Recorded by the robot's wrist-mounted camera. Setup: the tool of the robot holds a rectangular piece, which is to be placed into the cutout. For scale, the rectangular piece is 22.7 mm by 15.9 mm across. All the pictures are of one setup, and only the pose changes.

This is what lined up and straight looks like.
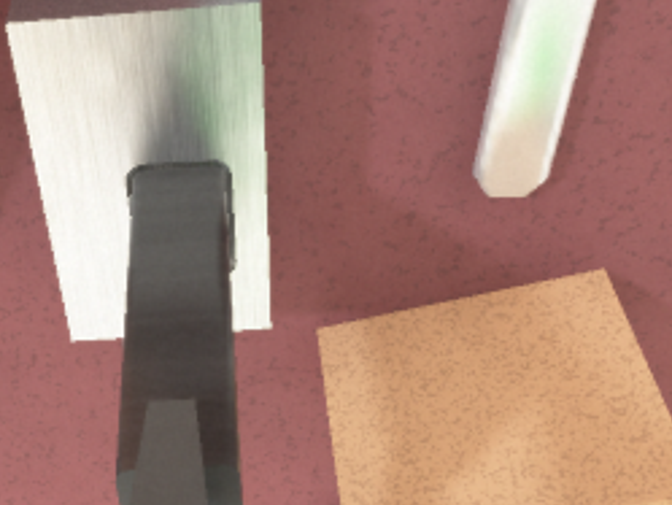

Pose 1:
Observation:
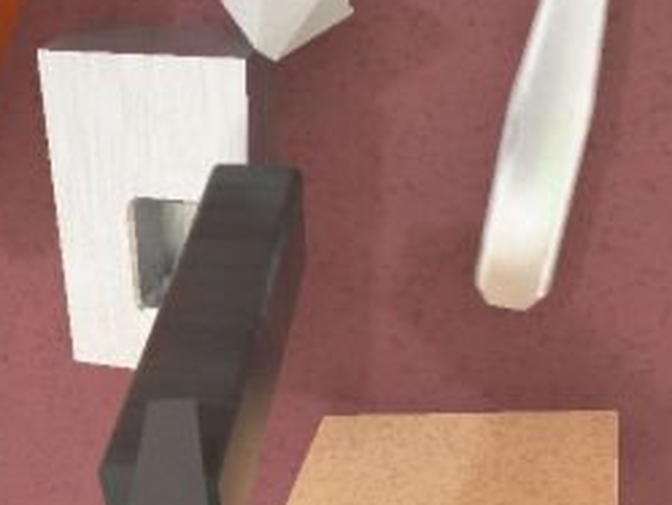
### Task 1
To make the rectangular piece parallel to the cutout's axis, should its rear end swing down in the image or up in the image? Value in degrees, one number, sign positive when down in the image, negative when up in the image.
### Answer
-12

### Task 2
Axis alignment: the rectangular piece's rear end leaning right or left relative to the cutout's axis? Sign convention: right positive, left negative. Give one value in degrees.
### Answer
5

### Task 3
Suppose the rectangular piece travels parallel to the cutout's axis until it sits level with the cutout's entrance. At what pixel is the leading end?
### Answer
(271, 204)

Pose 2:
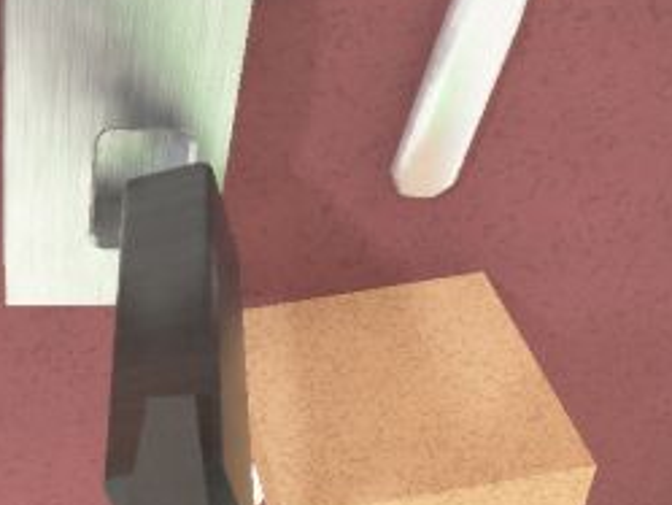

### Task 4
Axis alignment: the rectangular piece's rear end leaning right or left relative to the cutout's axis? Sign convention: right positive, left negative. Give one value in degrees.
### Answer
-9

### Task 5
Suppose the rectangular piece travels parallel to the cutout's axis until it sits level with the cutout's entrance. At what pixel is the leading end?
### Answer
(176, 198)

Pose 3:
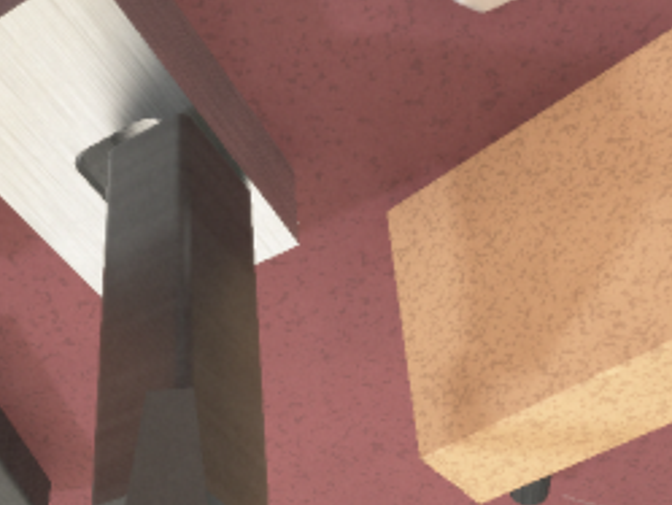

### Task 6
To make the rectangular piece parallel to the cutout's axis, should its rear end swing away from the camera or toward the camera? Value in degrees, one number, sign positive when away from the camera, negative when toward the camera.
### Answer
-3

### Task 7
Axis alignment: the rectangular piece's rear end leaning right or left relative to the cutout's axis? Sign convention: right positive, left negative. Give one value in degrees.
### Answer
2

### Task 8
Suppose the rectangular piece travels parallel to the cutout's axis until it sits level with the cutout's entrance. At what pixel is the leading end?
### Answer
(181, 166)

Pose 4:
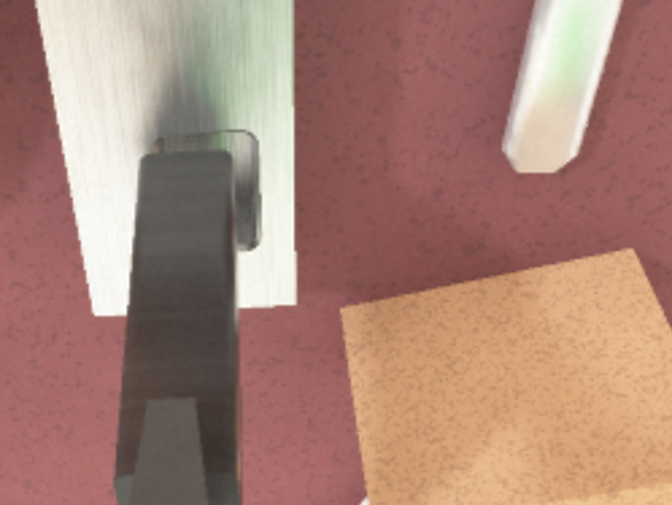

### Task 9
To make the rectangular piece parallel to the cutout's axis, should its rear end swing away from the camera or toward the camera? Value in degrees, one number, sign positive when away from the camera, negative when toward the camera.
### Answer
-3

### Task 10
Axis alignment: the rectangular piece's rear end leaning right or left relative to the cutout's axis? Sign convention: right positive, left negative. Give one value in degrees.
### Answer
-1

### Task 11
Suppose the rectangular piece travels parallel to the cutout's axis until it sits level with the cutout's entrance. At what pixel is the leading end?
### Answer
(190, 200)

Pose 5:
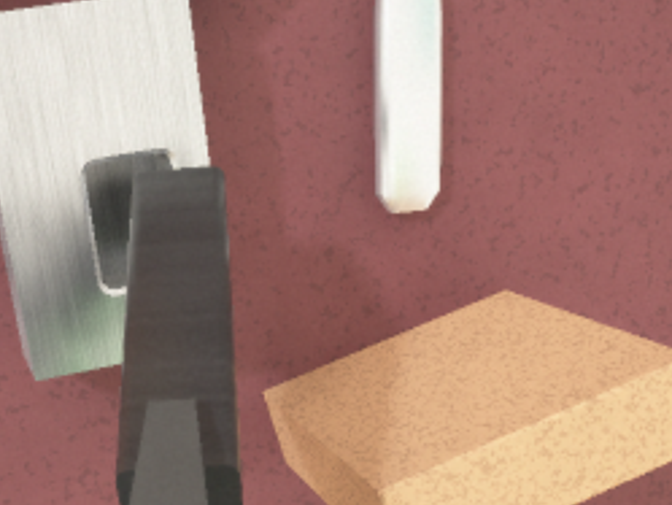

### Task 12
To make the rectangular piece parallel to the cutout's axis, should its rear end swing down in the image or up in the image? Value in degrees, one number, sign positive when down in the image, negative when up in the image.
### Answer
-28

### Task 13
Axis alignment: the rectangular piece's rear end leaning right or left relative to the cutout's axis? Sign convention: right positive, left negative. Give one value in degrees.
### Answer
-12

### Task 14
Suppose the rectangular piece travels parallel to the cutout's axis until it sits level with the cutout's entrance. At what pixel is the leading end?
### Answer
(171, 218)

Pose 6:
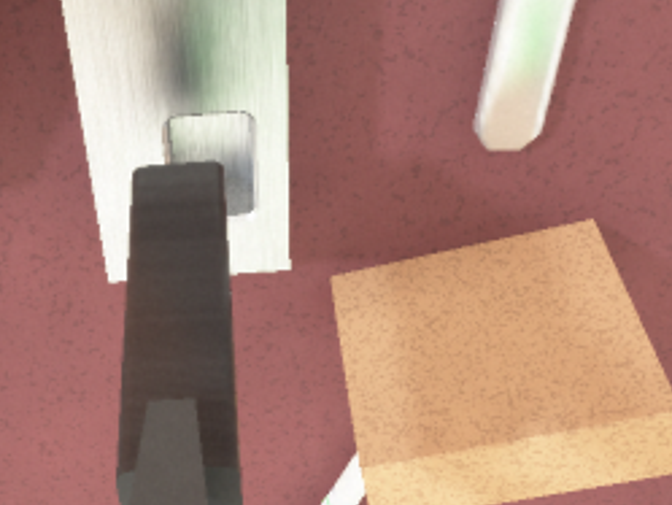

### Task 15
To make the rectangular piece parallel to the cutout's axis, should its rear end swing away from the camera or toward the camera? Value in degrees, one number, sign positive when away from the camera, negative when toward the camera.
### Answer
-1

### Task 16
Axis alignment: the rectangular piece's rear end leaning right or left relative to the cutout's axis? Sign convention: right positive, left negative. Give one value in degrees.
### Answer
0

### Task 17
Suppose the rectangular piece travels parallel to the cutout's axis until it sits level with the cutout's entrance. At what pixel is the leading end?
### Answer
(182, 143)
